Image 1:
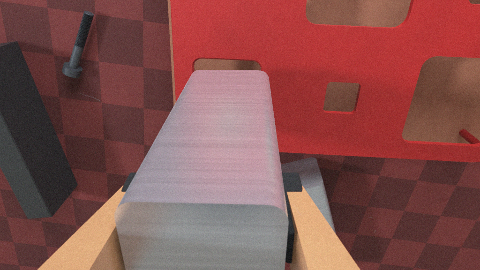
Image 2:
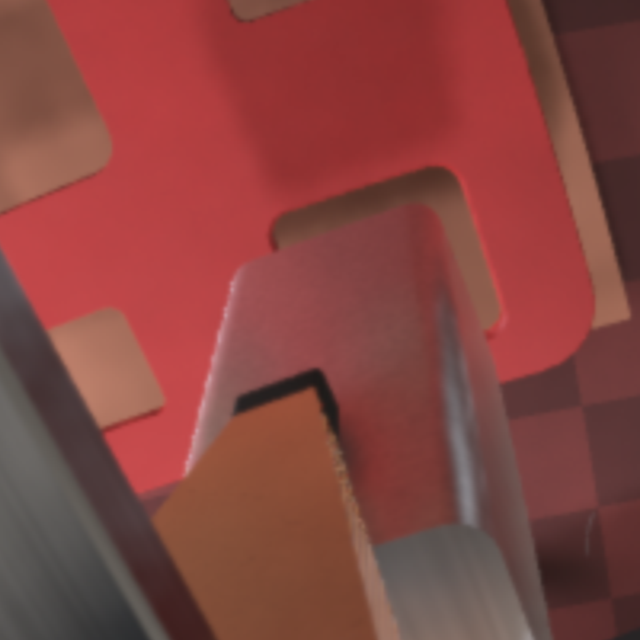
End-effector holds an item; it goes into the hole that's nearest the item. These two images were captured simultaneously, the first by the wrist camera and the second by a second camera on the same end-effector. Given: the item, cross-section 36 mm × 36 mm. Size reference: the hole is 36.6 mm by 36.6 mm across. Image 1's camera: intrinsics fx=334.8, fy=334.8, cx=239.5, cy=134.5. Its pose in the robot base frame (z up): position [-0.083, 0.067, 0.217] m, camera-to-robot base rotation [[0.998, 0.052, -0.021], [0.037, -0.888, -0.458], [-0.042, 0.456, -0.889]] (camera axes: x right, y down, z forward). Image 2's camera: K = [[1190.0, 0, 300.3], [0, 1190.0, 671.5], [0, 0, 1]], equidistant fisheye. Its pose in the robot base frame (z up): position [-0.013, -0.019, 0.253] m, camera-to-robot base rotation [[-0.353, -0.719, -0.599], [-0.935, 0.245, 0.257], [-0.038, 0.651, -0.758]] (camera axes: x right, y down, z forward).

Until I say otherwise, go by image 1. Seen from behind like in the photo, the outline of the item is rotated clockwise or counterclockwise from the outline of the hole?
counterclockwise
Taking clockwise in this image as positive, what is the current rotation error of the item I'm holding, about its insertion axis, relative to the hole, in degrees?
-2°
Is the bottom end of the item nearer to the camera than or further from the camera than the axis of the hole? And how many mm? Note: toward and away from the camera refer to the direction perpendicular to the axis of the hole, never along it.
4.2 mm nearer
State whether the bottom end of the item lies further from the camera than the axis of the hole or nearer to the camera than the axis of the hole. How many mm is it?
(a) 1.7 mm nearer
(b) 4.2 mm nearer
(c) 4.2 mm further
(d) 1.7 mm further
b
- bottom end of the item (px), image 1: [229, 107]
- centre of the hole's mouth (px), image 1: [226, 92]
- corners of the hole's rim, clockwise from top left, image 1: [193, 58], [261, 61], [257, 123], [194, 120]
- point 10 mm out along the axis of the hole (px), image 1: [225, 99]
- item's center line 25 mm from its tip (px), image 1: [226, 130]
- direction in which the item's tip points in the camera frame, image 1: [0.04, -0.45, 0.89]
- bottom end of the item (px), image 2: [366, 326]
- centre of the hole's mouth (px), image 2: [389, 275]
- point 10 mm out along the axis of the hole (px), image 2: [391, 295]
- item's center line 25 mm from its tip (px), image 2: [367, 393]
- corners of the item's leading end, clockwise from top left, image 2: [224, 271], [431, 195], [502, 382], [308, 446]
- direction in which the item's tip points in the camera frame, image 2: [0.04, -0.65, 0.76]
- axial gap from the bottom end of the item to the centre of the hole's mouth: 29.5 mm
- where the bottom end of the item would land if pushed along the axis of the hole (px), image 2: [365, 264]
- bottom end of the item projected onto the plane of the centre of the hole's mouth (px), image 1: [233, 86]
